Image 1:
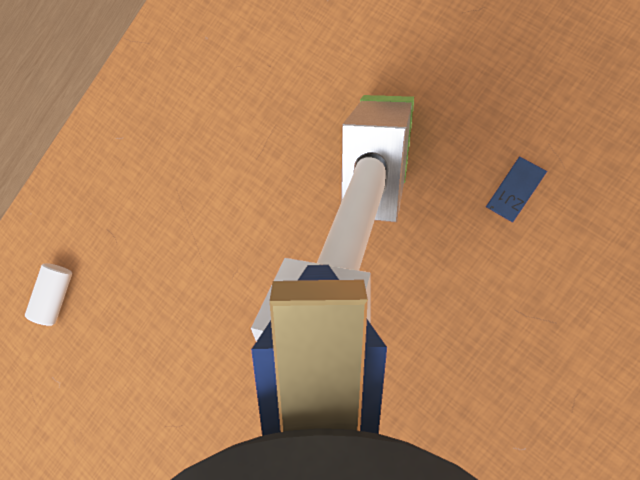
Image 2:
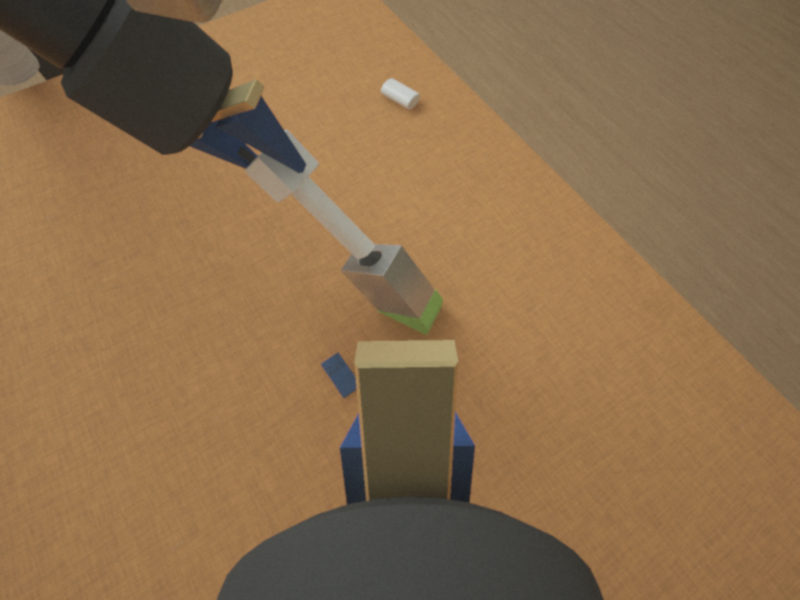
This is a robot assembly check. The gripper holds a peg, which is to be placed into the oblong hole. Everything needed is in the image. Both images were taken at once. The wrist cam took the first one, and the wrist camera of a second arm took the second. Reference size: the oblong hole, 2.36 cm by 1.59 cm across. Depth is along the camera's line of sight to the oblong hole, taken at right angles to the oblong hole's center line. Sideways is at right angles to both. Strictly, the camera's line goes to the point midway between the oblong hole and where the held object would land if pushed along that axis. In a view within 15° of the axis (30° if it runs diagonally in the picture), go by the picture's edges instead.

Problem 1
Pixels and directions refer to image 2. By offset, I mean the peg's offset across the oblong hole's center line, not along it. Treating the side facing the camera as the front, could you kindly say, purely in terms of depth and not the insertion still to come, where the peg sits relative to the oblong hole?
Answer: In front of it
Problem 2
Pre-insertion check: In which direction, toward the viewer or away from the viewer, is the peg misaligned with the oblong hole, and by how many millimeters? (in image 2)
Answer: Toward the viewer, 3 mm
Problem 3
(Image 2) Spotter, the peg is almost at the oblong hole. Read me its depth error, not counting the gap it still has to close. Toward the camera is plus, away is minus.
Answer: +3 mm
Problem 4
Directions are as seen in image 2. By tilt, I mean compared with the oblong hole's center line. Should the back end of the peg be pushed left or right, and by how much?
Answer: Right, 4°
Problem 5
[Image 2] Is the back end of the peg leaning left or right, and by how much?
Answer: Left, 4°
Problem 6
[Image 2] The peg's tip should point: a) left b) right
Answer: a
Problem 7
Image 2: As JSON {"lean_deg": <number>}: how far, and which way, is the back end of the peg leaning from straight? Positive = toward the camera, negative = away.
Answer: {"lean_deg": -16}
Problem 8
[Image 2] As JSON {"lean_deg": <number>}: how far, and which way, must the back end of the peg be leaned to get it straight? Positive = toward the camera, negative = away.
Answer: {"lean_deg": 16}
